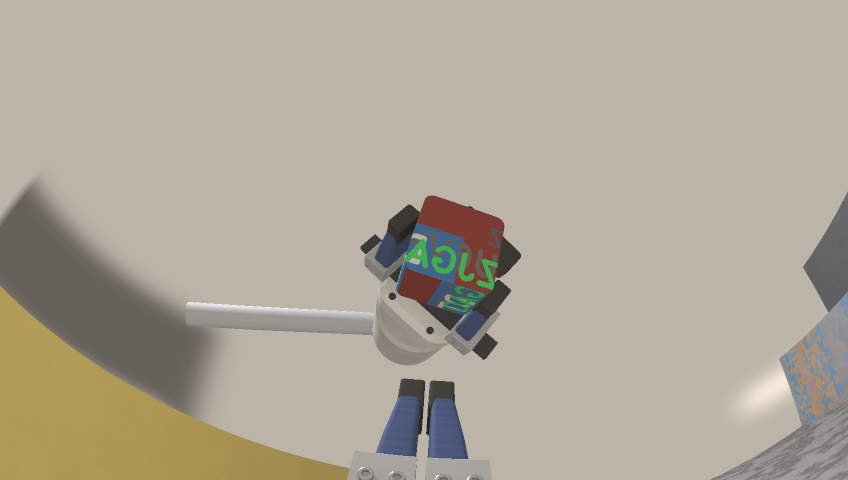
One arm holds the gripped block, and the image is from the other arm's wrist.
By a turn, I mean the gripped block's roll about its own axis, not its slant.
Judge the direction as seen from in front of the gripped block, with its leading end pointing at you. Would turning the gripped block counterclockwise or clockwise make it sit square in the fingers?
clockwise
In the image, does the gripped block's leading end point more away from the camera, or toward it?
toward
